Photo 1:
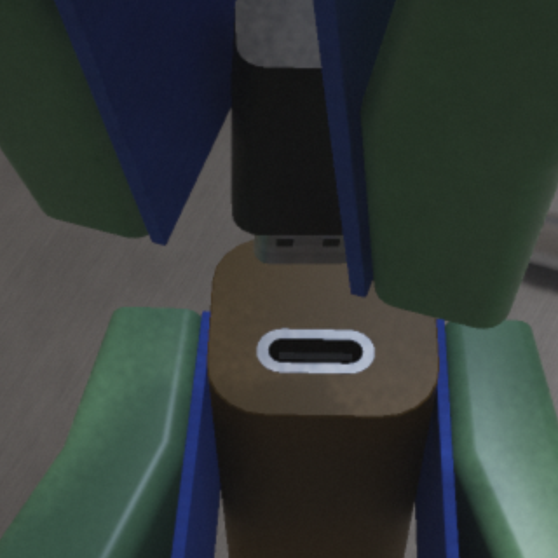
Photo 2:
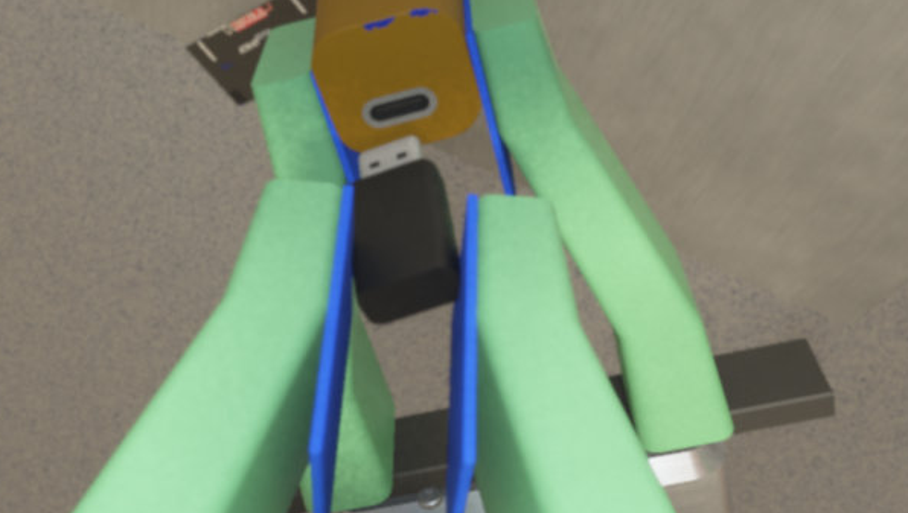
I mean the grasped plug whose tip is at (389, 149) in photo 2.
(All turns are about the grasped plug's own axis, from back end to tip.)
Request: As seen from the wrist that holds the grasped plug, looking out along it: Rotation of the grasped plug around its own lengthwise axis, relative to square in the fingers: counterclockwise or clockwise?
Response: Counterclockwise
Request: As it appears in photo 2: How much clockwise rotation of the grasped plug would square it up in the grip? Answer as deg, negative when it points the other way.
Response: 23
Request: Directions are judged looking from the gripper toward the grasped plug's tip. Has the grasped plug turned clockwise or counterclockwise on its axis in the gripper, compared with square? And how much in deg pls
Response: 23 degrees counterclockwise
